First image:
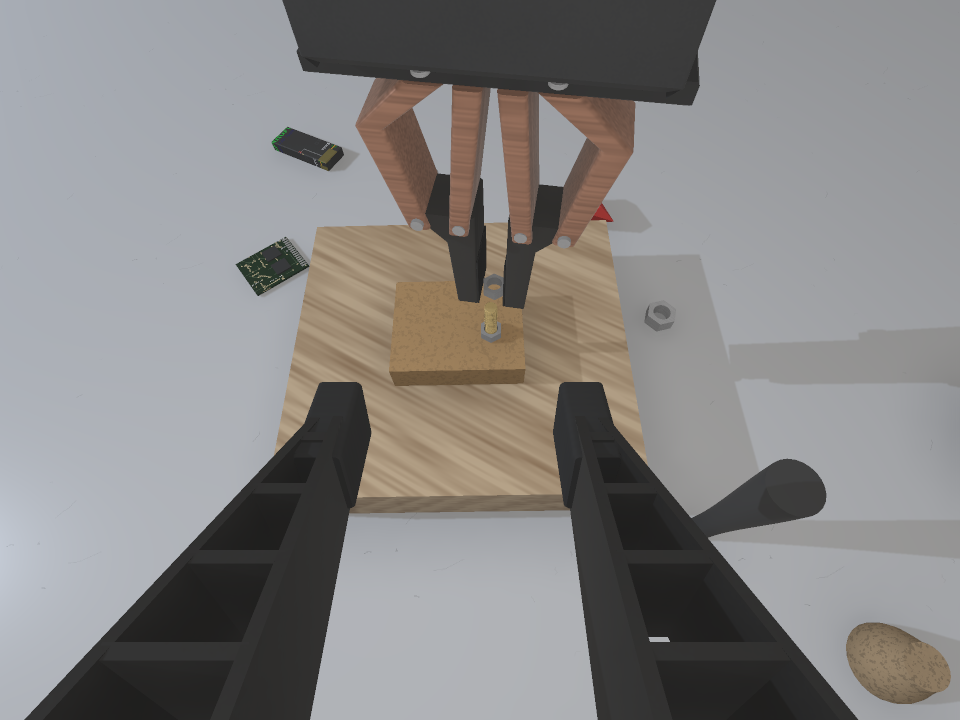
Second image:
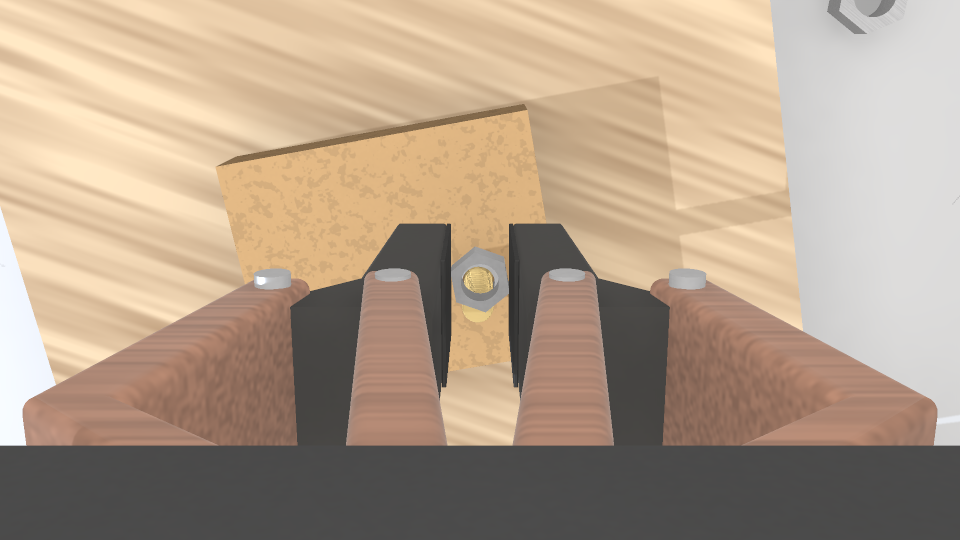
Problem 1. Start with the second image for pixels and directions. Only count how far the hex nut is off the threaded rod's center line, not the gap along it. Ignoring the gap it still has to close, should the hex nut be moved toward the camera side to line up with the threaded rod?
No

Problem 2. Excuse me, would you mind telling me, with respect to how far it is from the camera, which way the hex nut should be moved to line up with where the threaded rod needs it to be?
Farther from the camera
